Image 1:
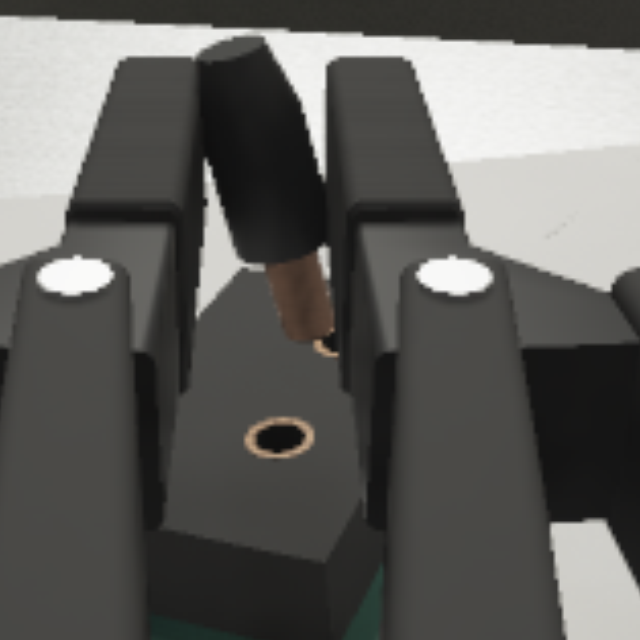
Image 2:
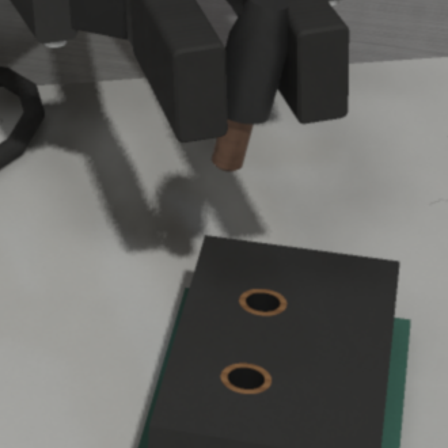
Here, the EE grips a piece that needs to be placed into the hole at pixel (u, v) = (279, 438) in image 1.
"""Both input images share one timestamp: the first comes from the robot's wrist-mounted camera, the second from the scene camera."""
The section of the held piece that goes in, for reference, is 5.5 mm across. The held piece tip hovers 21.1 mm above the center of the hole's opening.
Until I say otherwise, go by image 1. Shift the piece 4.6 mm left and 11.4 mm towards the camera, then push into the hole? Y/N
No. That move goes the wrong way. Tilt the piece's rear end 9° right, pivoting on its tip. Move the piece 4.6 mm left and 11.4 mm away from the camera. Then slide it straight in.

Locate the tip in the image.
x=311, y=332

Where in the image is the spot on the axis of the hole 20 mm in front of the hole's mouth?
x=263, y=292

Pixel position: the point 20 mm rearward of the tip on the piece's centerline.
x=261, y=156

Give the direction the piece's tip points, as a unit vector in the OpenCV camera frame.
[0.25, 0.93, 0.28]

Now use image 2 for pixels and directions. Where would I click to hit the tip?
x=225, y=166

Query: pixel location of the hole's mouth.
x=262, y=302

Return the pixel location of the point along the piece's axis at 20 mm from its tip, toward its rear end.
x=252, y=62

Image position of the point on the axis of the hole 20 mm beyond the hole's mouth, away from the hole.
x=272, y=203

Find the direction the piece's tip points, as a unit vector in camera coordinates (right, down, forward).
[-0.15, 0.87, 0.48]

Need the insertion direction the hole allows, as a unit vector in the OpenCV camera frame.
[0.01, 0.87, 0.49]

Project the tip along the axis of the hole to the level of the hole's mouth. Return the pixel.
x=218, y=269

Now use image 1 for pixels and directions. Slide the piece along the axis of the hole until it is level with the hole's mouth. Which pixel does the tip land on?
x=325, y=493

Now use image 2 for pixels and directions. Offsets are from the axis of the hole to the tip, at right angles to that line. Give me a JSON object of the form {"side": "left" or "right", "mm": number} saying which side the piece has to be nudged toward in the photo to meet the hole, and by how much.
{"side": "right", "mm": 8.2}
